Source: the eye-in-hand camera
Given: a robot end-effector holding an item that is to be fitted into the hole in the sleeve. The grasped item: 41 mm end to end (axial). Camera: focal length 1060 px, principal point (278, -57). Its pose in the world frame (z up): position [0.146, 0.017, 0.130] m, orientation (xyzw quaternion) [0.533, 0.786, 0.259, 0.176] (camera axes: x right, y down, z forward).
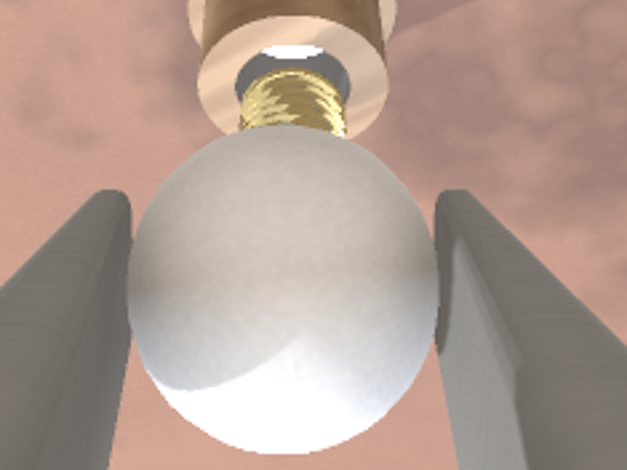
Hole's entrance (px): (292, 88)
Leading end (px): (293, 110)
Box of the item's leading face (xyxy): [242, 65, 344, 153]
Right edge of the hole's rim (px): (350, 87)
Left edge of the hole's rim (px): (235, 88)
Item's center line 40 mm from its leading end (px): (276, 391)
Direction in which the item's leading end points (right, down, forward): [0.05, -0.40, 0.92]
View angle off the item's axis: 32°
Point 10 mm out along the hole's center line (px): (293, 154)
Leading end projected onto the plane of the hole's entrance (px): (293, 94)
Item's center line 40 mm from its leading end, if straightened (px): (298, 464)
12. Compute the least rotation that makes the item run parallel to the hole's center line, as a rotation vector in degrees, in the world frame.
[-7, 11, 0]
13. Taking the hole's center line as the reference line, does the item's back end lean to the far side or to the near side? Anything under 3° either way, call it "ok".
Near side
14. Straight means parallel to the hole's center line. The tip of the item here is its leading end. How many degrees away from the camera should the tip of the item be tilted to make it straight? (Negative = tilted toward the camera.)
-13°
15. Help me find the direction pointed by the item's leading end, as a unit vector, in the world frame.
[0.19, 0.13, -0.97]
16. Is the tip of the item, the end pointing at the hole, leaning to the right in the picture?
Yes
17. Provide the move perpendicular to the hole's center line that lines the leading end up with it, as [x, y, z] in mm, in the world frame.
[-0.9, -0.4, 0.0]
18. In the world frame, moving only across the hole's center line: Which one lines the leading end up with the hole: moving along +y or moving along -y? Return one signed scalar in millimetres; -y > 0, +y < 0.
0
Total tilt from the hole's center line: 13°
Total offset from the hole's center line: 1 mm
